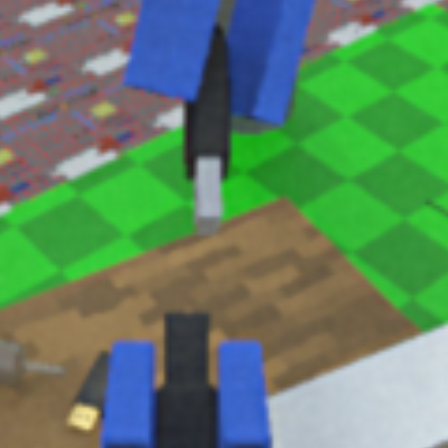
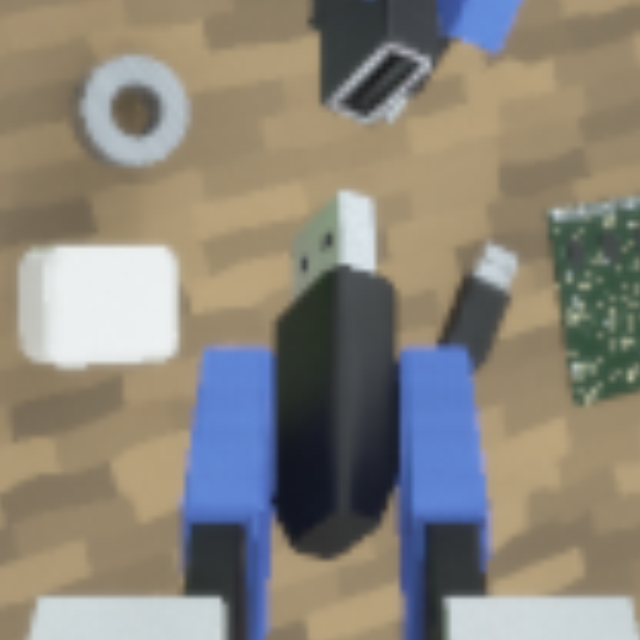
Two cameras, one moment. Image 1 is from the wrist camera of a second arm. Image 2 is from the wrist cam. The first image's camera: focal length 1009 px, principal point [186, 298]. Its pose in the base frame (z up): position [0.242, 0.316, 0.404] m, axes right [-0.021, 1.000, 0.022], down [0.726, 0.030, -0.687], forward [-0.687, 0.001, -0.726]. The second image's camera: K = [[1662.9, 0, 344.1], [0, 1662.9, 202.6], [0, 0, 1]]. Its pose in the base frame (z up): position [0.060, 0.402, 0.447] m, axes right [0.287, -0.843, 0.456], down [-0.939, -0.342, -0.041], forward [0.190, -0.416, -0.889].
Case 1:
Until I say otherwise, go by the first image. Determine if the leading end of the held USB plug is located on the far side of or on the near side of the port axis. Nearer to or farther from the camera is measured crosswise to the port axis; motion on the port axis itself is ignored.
far side

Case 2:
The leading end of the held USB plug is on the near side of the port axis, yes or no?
no

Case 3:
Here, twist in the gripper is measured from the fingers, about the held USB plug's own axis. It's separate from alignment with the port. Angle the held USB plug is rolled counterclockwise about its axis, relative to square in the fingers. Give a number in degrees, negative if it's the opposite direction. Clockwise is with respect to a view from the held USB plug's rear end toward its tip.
-30

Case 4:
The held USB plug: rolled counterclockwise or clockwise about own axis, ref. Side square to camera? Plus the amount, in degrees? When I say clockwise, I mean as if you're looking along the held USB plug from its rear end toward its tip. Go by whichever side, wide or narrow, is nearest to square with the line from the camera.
Hard to tell from this view: somewhere between 20° clockwise and 9° counterclockwise. A closer look or another angle would help.

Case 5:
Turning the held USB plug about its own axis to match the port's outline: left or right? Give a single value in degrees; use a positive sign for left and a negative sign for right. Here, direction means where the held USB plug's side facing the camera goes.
3

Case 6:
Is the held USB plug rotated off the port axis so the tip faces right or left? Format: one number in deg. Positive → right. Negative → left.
1

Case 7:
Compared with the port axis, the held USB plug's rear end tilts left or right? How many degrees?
left, 1°
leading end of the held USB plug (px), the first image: [207, 226]
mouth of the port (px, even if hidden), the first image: [187, 319]
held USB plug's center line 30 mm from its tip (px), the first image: [206, 85]
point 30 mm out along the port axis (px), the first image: [189, 168]
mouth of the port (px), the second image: [379, 84]
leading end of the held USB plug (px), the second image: [332, 219]
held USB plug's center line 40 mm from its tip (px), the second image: [335, 527]
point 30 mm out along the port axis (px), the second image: [382, 281]
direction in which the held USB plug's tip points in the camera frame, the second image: [-0.01, -0.80, 0.60]
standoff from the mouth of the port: 19.7 mm
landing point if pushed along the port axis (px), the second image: [332, 94]
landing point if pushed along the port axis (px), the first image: [207, 325]
